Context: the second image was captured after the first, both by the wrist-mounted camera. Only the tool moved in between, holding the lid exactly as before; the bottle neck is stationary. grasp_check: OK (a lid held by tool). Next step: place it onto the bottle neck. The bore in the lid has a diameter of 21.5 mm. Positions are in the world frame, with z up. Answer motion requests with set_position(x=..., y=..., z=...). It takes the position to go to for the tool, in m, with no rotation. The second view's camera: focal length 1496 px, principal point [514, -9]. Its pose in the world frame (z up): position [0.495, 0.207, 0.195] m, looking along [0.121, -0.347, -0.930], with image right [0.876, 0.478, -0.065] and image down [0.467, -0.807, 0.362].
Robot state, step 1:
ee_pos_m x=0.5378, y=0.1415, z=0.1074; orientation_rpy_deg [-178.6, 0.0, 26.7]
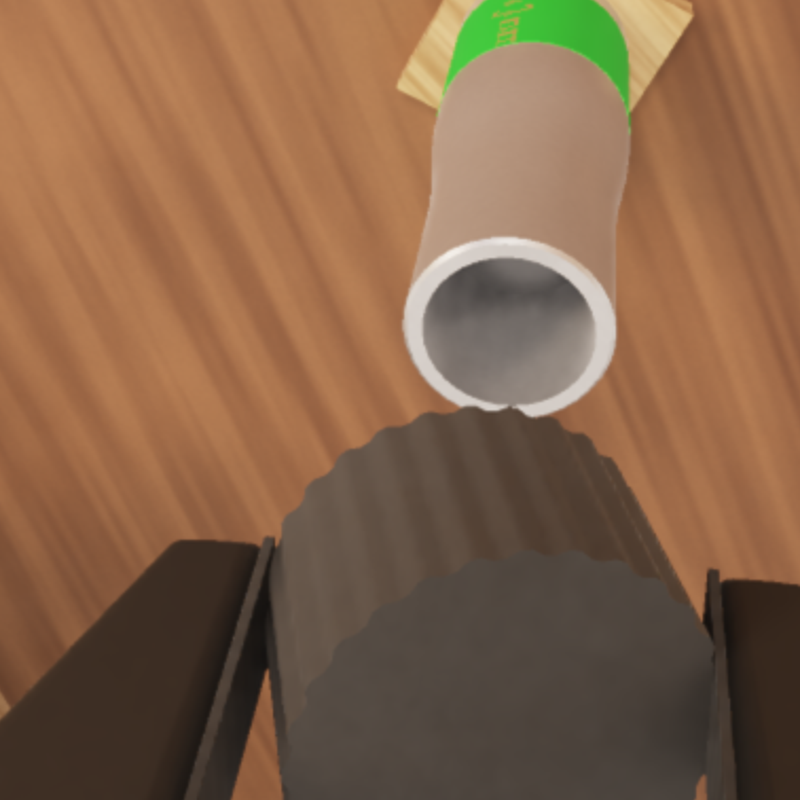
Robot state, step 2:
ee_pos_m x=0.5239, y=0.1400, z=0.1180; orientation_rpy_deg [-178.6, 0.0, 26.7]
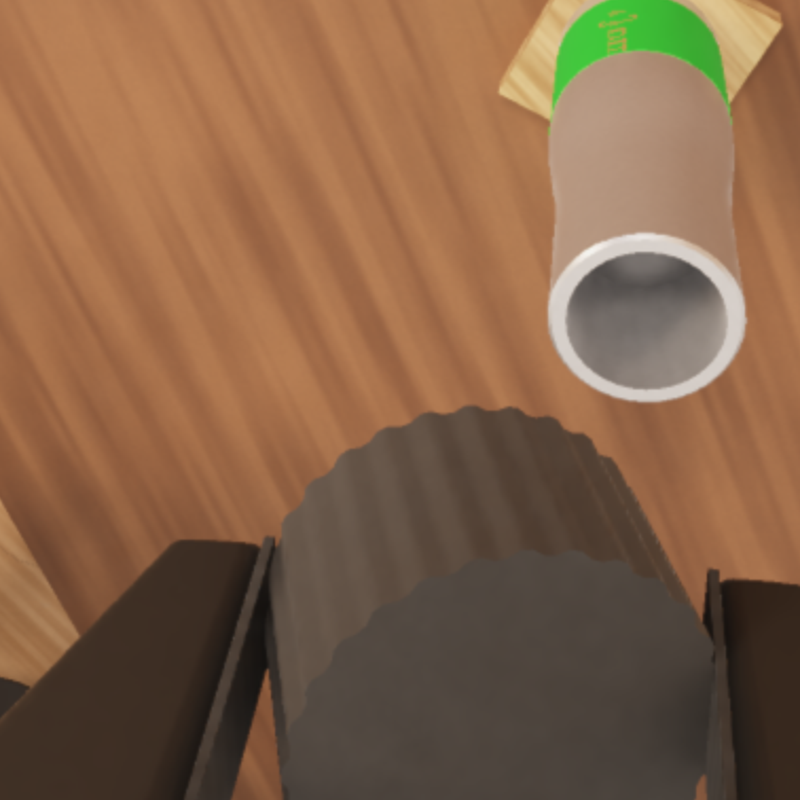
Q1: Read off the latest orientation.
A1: [-178.6, 0.0, 26.7]
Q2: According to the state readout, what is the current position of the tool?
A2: x=0.5239, y=0.1400, z=0.1180
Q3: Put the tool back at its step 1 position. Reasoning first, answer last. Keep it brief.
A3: Now at x=0.5239, y=0.1400, z=0.1180
Move by x=0.0139, y=0.0015, z=-0.0106
x: 0.5239 + 0.0139 = 0.5378
y: 0.1400 + 0.0015 = 0.1415
z: 0.1180 - 0.0106 = 0.1074
Final answer: set_position(x=0.5378, y=0.1415, z=0.1074)
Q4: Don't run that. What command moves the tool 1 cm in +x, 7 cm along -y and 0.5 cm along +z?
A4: set_position(x=0.5339, y=0.0700, z=0.1230)
